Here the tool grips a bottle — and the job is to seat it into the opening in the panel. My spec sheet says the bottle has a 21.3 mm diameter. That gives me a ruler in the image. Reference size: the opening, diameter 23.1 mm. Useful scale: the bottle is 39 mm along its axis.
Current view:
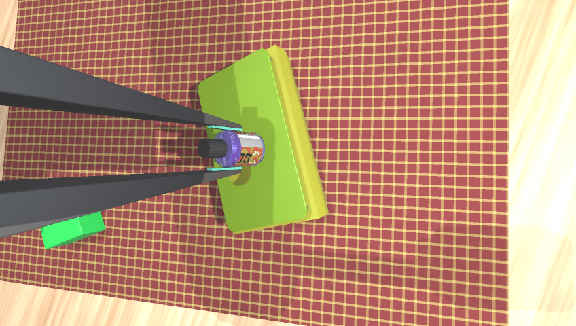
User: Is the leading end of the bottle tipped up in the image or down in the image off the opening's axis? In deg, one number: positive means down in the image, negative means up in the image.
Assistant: 0.1
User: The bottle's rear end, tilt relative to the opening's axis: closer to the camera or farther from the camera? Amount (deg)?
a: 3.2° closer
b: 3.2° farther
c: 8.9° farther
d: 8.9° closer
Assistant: c
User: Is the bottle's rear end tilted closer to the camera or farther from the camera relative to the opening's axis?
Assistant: farther
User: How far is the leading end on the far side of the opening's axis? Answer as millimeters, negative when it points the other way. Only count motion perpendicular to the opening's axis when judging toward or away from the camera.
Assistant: -22.1
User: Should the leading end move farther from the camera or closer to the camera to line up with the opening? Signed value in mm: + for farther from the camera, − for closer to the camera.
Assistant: 22.1
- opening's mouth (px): (238, 169)
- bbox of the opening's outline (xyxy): [225, 153, 251, 185]
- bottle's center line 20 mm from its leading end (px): (230, 148)
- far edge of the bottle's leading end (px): (245, 149)
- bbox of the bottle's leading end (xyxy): [245, 136, 264, 162]
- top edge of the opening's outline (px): (237, 153)
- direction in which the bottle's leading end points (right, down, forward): [0.61, -0.02, 0.79]
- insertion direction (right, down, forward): [0.48, -0.02, 0.88]
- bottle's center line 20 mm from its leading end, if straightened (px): (234, 148)
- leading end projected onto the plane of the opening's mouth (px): (263, 149)
